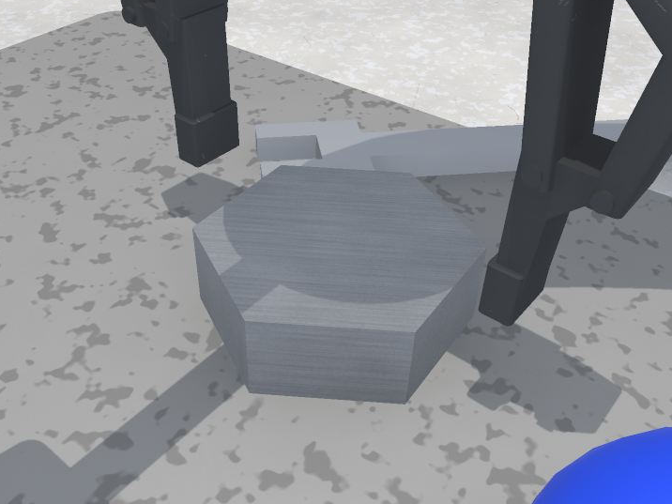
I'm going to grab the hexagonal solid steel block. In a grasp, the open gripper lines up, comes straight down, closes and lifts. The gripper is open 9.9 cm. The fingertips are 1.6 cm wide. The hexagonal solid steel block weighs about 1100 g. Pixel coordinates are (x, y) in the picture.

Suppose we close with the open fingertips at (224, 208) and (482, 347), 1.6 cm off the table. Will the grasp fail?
No
